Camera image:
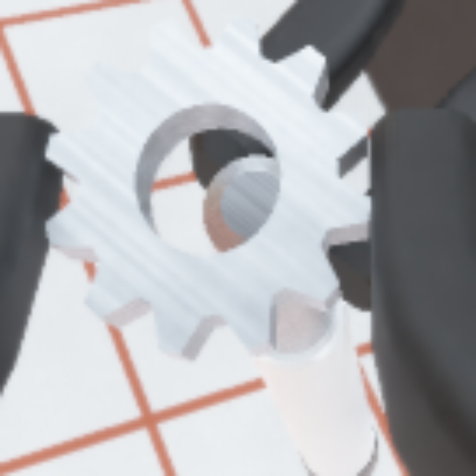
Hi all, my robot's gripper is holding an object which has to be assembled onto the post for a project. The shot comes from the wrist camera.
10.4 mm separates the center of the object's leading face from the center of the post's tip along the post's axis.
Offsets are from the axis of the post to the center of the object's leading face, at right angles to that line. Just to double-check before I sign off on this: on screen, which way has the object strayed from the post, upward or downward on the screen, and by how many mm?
Downward, 2.2 mm
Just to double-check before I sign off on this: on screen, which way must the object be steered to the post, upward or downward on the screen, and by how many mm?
Upward, 2.2 mm
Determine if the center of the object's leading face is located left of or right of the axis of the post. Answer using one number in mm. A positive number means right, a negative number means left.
-1.5
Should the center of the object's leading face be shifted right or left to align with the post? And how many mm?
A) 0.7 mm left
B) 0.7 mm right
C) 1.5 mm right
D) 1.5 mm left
C
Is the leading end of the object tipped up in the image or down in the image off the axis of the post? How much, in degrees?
6.9 degrees up
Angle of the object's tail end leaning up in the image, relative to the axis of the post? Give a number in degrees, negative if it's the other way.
-6.9
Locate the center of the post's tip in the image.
[253, 203]
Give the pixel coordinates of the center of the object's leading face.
[219, 197]
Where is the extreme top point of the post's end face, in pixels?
[254, 170]
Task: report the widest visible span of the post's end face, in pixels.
68
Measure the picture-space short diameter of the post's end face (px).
64
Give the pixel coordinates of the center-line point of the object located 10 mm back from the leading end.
[208, 178]
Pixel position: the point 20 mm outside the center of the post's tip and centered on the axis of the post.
[227, 130]
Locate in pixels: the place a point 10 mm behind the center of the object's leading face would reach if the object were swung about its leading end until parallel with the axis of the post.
[203, 160]
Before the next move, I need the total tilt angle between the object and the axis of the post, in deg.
7.2
